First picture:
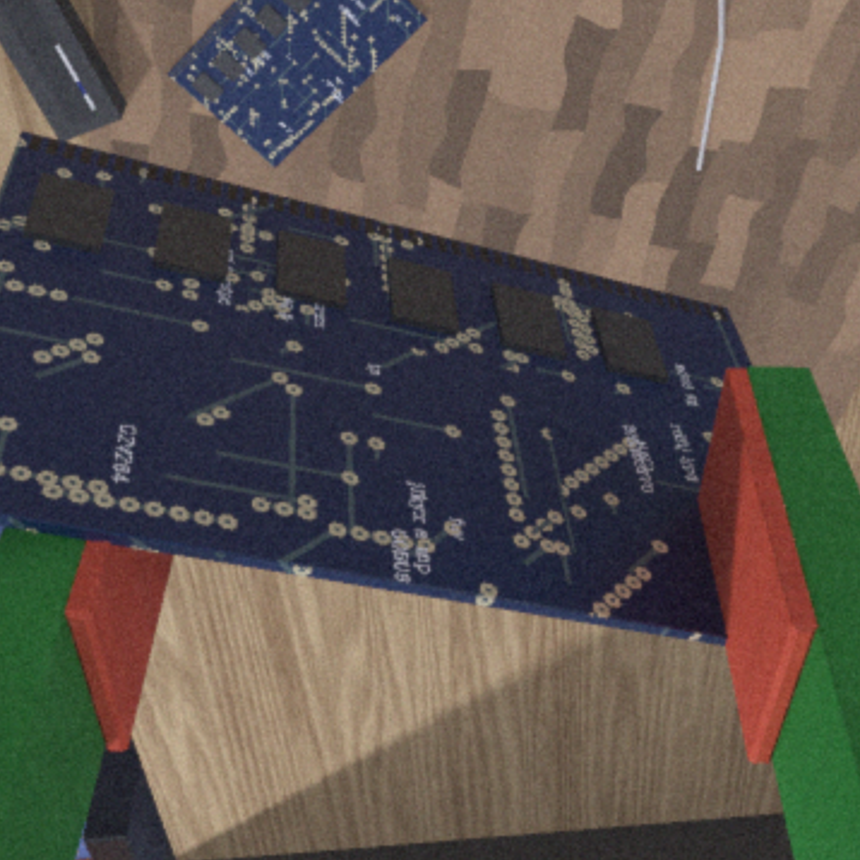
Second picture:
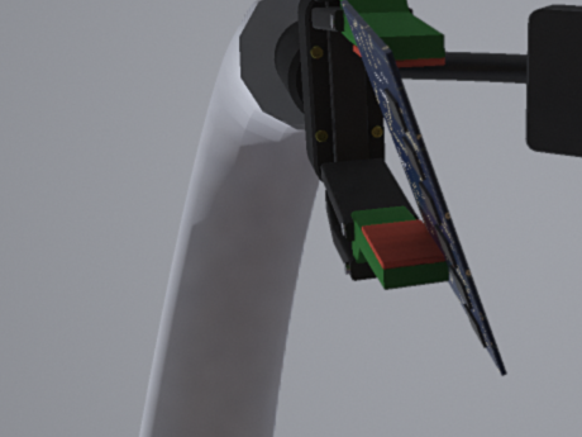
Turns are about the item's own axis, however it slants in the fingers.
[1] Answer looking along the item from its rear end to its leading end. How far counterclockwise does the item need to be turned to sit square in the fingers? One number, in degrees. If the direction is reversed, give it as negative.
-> +19
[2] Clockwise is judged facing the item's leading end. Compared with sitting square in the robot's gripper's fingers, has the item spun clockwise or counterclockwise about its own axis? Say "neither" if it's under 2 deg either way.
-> counterclockwise
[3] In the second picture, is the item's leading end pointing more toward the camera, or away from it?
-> toward
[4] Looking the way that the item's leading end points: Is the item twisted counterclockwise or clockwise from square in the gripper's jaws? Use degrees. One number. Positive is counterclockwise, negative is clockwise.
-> -19
